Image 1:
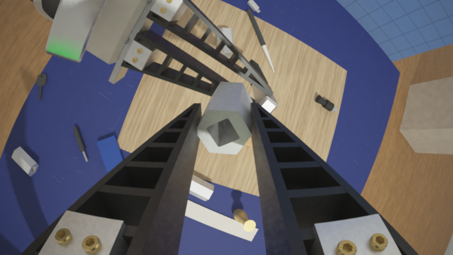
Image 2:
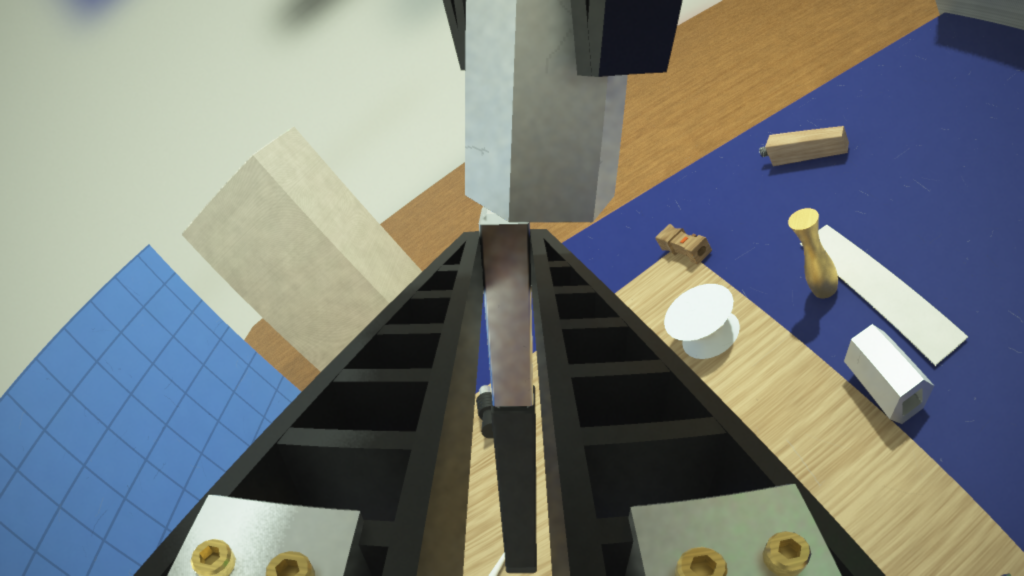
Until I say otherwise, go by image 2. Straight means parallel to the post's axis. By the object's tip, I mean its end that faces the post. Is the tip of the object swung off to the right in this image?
No.
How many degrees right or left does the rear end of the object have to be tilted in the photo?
4° left.
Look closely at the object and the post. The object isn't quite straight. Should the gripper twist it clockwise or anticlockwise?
anticlockwise
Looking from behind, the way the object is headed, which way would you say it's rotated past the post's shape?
Clockwise.
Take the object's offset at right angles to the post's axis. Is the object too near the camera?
Yes
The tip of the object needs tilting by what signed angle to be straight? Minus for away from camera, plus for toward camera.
+2°
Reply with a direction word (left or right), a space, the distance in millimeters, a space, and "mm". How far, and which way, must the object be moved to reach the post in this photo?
left 8.2 mm
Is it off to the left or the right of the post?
right
